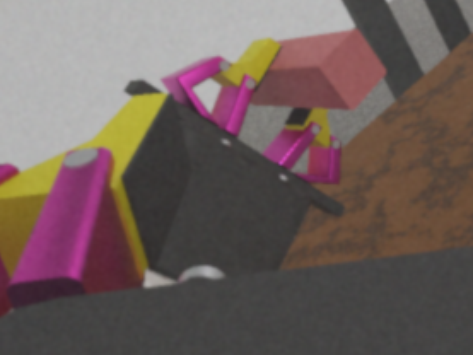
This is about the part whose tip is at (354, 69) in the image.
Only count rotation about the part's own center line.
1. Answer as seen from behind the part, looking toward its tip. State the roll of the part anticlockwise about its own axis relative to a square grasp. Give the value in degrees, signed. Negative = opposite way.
16

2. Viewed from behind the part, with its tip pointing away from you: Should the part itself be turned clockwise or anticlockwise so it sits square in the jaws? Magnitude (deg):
Clockwise, 16°

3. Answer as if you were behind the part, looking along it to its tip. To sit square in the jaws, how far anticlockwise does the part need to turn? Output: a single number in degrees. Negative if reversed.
-16

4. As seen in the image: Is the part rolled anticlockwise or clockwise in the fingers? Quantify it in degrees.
Clockwise, 16°
